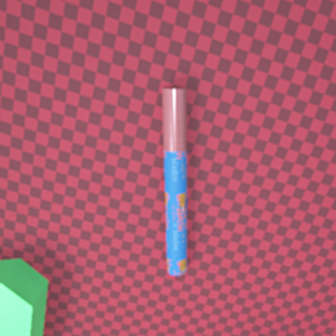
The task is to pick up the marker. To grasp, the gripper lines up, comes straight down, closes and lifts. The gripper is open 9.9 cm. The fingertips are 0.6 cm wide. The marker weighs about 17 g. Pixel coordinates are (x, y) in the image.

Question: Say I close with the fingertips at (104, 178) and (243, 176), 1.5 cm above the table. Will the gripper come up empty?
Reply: Yes.
